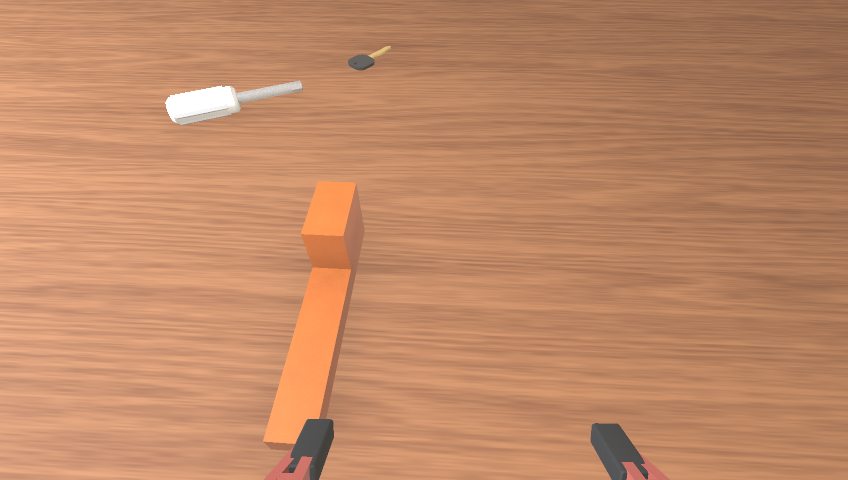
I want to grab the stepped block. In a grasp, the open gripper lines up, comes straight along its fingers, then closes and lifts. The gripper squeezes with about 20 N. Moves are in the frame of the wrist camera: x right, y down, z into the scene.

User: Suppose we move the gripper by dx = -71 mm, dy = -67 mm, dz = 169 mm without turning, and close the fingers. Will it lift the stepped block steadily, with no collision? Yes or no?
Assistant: Yes

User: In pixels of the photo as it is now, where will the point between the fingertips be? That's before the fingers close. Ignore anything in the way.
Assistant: (339, 230)

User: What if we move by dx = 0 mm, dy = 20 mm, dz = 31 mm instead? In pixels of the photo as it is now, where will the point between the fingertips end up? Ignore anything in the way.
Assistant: (454, 445)

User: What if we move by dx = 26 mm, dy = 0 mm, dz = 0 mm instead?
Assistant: (544, 431)

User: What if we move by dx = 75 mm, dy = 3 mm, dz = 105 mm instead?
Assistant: (579, 353)
